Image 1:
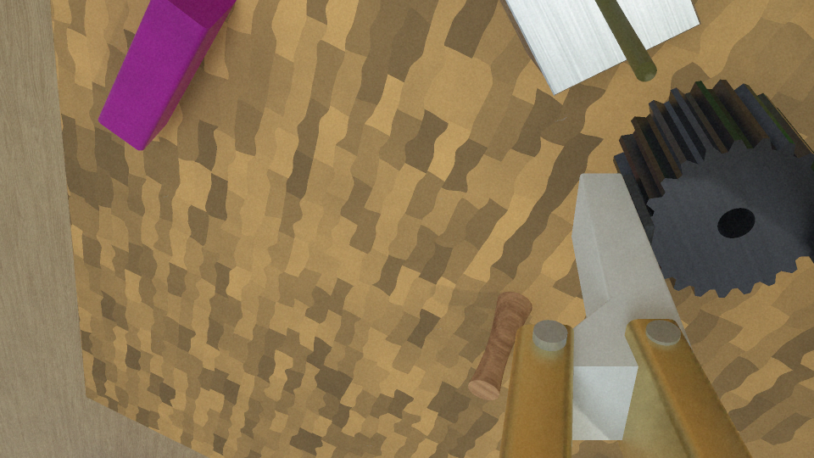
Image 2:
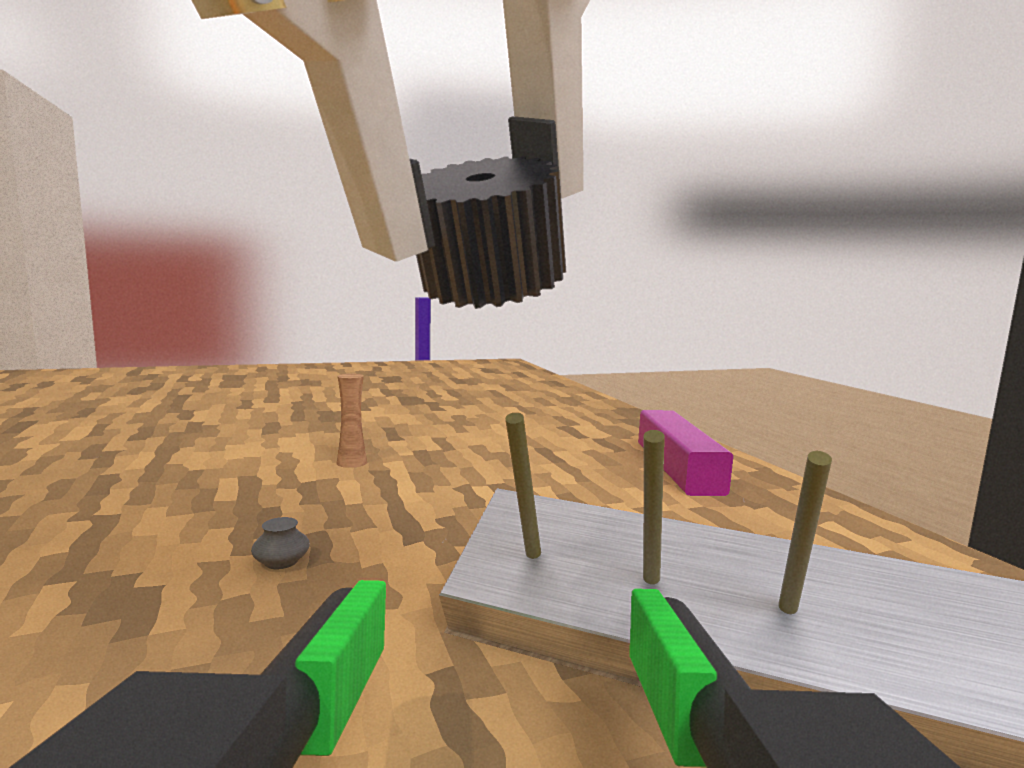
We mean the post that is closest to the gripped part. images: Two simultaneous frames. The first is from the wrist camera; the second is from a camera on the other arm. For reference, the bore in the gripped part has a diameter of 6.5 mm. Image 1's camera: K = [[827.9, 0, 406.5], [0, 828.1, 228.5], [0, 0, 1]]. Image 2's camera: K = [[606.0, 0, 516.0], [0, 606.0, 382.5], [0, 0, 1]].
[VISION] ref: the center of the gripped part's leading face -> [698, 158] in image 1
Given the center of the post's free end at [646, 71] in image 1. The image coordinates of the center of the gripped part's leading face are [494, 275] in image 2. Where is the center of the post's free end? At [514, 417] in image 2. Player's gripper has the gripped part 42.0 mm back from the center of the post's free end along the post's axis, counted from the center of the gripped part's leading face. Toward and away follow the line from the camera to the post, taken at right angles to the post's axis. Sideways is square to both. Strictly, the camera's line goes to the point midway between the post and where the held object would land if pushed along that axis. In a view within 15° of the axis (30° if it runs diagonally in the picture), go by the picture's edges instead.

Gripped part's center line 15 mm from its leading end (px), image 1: [722, 199]
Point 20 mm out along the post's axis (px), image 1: [667, 109]
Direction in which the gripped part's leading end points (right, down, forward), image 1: [0.00, -0.57, 0.82]
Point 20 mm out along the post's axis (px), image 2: [505, 355]
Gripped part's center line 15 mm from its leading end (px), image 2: [485, 212]
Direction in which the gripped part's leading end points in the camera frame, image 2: [0.11, 0.83, 0.55]
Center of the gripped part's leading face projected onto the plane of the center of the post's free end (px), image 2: [514, 419]
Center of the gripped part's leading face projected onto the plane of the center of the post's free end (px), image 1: [648, 70]
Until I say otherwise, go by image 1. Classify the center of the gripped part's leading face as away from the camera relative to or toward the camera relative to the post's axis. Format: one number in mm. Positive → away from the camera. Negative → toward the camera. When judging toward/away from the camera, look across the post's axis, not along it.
0
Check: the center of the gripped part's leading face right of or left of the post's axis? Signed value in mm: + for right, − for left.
1
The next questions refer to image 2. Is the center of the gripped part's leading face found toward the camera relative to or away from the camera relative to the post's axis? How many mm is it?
Toward, 1 mm
